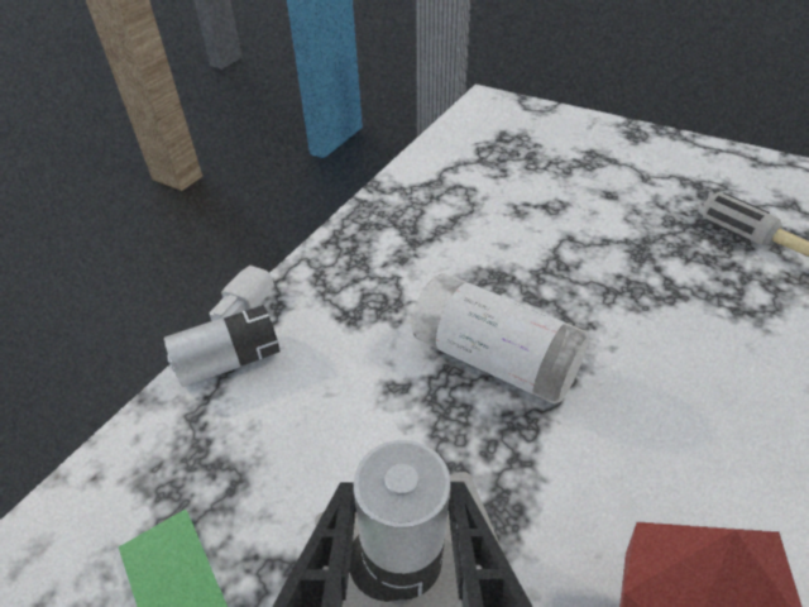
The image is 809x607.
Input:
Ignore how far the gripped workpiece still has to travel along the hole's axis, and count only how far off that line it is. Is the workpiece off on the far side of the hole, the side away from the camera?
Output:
No

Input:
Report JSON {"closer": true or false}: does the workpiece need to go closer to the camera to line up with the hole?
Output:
{"closer": false}

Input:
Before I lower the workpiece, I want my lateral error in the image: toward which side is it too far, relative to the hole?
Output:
The right.

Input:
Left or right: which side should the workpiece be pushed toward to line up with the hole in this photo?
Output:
left
